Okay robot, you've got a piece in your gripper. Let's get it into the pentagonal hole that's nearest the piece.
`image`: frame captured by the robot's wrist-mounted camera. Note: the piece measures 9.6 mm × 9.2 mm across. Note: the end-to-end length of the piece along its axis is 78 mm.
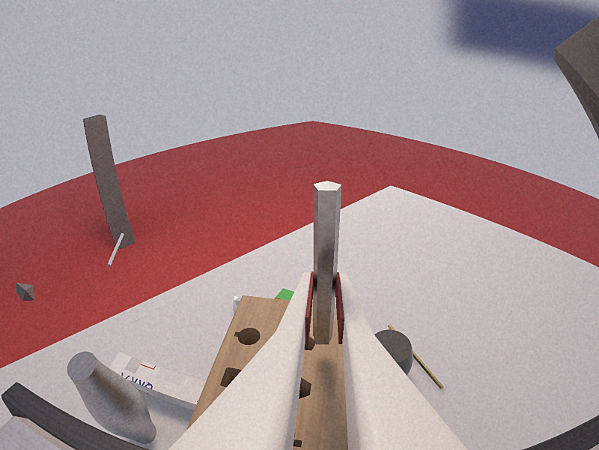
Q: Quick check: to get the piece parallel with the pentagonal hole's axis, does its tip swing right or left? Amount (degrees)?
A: 0°
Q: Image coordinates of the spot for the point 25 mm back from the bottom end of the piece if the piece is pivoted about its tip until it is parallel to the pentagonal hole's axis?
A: (324, 302)
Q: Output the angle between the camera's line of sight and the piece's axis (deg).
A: 39
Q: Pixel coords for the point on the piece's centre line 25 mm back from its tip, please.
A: (324, 301)
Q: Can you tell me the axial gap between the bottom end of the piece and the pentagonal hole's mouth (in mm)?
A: 9.5
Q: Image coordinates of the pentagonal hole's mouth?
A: (306, 343)
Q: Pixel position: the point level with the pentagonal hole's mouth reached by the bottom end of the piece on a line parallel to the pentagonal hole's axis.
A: (322, 349)
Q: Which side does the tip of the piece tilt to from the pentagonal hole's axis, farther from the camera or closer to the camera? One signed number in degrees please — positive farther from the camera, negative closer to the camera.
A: -1
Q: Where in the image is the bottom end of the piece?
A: (322, 338)
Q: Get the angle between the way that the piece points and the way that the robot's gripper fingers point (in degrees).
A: 74
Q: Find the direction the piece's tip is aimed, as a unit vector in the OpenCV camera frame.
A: [0.01, 0.89, 0.47]
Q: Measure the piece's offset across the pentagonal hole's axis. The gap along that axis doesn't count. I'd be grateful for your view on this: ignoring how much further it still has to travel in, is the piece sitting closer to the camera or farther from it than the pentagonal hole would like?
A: closer
